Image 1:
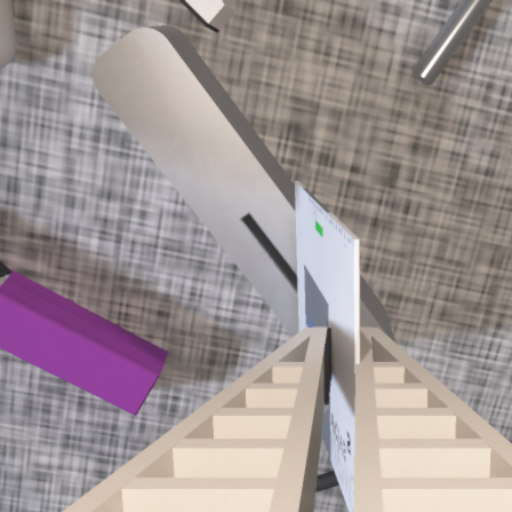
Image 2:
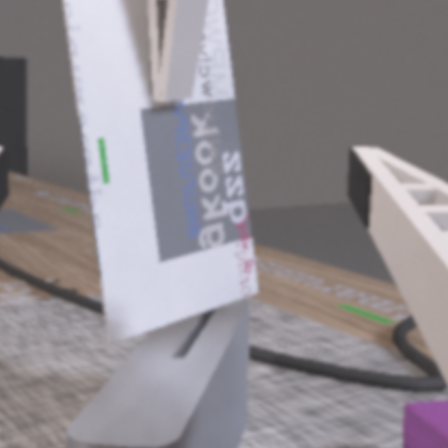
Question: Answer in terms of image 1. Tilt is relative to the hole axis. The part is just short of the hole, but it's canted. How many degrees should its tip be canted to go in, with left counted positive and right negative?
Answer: -6.5°
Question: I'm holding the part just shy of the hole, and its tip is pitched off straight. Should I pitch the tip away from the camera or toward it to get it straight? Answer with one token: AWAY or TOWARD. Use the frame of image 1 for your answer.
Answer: TOWARD
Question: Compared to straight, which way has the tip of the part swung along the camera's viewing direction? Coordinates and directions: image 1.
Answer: Away from the camera
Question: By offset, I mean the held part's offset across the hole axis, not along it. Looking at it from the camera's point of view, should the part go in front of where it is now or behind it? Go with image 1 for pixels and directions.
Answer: behind
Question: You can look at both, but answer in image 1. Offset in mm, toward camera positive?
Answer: 5.7 mm
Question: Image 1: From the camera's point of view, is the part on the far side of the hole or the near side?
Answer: The near side
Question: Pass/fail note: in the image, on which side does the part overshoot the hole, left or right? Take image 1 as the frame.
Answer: Left
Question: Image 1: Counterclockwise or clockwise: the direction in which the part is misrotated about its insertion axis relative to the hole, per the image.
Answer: clockwise
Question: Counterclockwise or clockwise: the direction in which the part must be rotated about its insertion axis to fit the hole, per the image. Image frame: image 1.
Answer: counterclockwise
